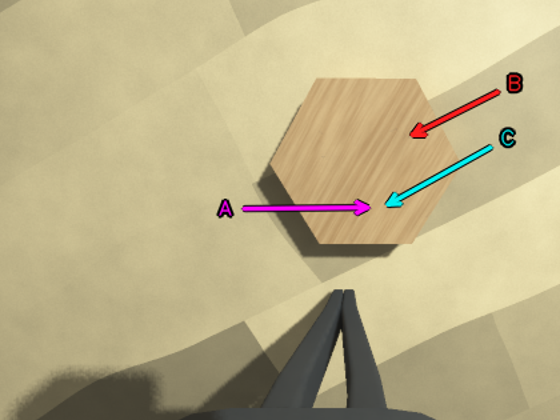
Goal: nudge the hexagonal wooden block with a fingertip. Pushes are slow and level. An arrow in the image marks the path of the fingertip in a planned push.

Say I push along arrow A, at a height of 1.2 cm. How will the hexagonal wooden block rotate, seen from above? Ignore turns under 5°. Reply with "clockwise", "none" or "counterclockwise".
counterclockwise
